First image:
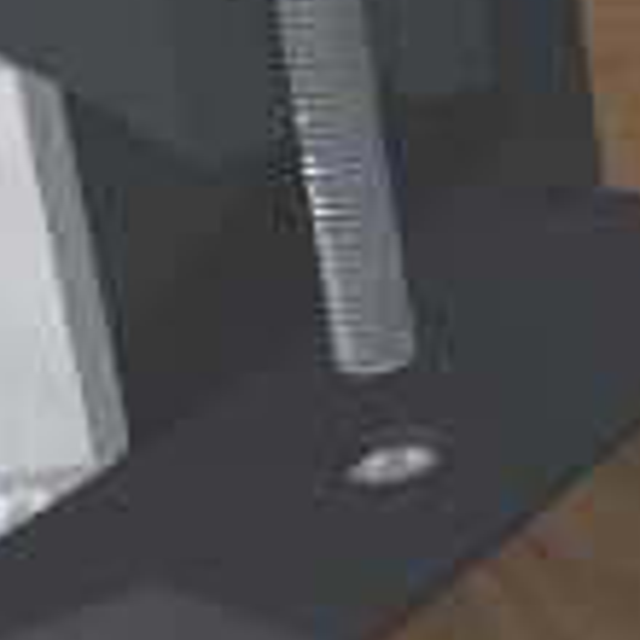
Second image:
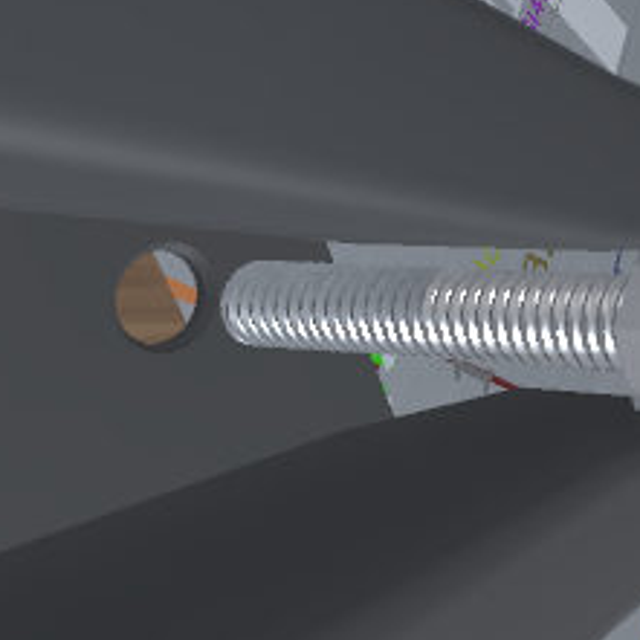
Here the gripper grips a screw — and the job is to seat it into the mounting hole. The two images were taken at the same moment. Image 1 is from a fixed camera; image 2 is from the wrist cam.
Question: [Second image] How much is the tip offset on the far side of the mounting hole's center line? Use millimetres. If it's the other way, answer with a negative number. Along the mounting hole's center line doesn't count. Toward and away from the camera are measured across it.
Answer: 0
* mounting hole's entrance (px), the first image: [391, 454]
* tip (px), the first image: [376, 357]
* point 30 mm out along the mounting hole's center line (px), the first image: [346, 179]
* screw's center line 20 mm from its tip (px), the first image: [346, 171]
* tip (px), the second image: [255, 302]
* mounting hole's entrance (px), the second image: [167, 297]
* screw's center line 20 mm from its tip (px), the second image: [433, 312]
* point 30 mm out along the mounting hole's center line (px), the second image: [424, 312]
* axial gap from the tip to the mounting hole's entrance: 11 mm
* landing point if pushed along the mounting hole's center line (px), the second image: [168, 297]
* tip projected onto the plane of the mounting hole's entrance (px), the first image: [391, 454]
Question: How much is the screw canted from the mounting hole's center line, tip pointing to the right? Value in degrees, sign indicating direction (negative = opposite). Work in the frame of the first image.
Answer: 0
